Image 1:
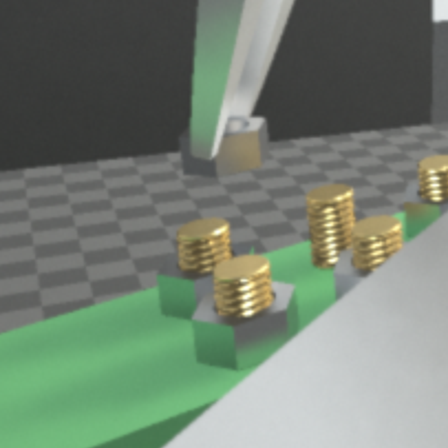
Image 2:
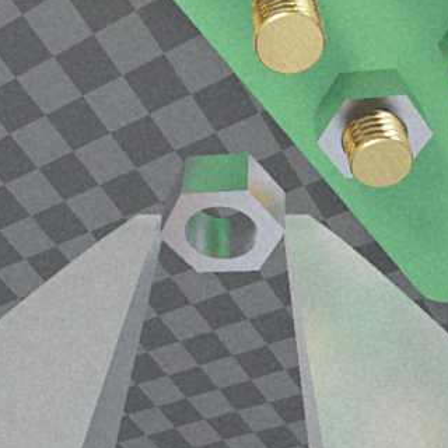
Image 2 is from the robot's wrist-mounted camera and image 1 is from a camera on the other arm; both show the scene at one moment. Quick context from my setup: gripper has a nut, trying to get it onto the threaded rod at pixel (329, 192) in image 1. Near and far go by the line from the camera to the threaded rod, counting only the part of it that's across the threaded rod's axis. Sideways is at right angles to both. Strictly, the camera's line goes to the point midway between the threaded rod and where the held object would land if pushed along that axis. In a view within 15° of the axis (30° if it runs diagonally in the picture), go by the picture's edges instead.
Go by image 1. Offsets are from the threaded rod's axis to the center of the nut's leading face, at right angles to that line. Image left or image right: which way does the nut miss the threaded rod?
Image left

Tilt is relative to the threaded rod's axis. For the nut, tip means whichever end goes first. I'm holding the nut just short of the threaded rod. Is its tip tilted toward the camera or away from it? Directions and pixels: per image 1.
Toward the camera.

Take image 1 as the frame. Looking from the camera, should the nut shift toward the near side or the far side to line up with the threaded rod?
Near side
